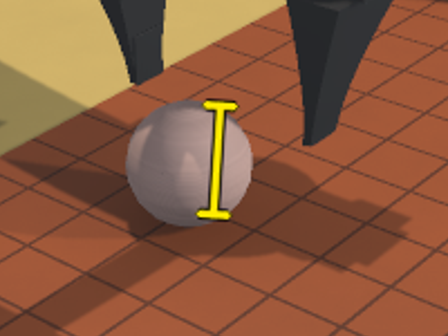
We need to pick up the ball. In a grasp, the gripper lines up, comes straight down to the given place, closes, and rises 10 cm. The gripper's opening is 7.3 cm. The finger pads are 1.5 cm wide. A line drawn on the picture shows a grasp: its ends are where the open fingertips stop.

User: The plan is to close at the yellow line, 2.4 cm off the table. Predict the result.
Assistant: It's held firmly, and lifts cleanly.
